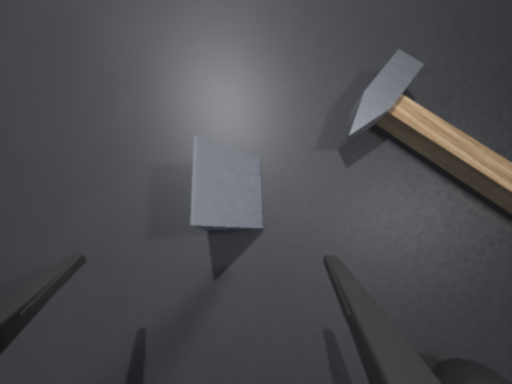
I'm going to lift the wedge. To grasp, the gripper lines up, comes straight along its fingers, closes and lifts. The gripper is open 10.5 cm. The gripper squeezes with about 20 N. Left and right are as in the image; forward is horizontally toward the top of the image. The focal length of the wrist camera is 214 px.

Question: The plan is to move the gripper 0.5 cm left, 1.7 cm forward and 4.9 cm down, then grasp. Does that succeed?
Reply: No.

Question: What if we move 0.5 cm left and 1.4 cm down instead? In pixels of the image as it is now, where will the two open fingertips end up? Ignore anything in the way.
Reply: (98, 255) and (306, 256)

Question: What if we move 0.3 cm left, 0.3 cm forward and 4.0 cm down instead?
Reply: (131, 248) and (299, 249)
